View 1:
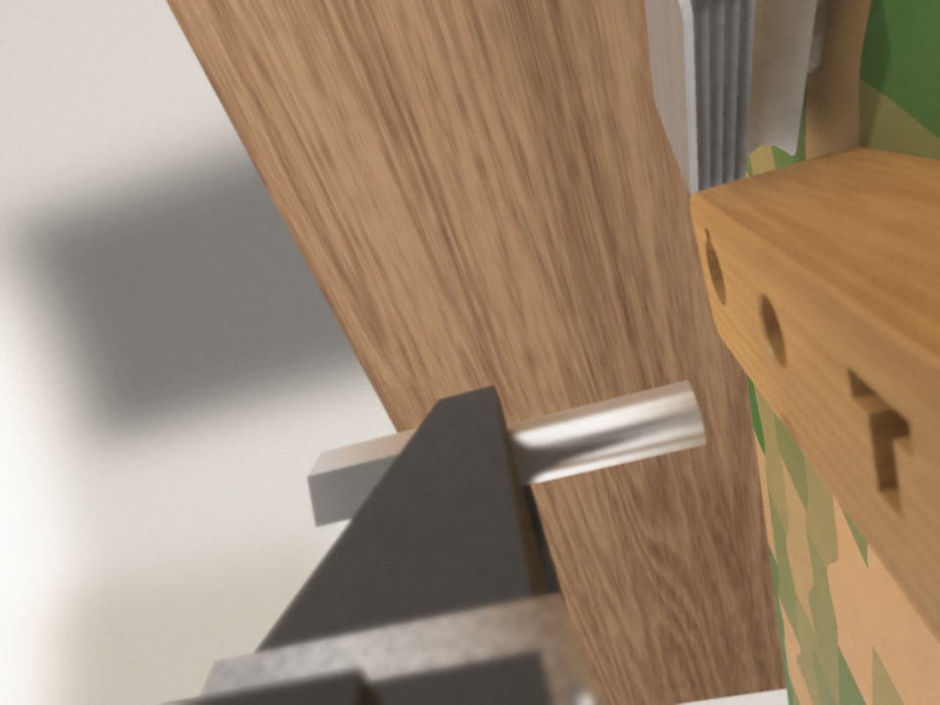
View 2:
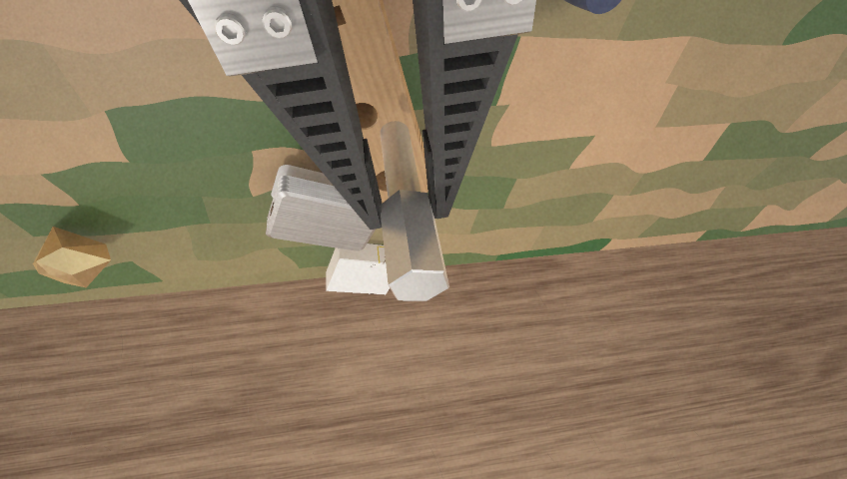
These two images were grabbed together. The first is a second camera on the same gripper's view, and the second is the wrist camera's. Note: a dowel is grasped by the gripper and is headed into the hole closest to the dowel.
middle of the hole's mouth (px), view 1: (771, 331)
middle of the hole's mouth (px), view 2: (362, 116)
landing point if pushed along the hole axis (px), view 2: (390, 111)
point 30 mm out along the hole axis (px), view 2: (367, 165)
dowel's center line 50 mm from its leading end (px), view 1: (430, 475)
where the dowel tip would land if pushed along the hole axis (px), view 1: (780, 392)
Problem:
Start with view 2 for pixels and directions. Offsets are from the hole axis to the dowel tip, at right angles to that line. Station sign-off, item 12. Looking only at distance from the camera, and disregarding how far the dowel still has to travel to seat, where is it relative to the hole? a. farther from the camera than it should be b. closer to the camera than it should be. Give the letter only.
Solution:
b
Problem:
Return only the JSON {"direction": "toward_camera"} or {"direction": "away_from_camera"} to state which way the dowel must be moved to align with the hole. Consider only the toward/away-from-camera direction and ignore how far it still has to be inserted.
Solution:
{"direction": "away_from_camera"}
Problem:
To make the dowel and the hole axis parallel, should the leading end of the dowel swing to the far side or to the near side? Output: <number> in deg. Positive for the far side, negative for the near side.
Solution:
-1
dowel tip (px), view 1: (695, 412)
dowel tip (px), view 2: (394, 133)
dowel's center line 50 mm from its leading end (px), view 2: (410, 230)
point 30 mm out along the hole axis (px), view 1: (592, 375)
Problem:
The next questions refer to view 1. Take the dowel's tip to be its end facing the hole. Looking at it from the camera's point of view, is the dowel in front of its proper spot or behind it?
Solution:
behind
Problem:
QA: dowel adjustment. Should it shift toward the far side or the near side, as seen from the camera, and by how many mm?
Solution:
Near side, 6.4 mm
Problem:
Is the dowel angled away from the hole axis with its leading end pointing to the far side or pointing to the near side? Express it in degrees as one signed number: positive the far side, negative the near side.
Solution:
1
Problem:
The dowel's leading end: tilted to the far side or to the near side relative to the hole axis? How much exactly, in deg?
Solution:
far side, 1°
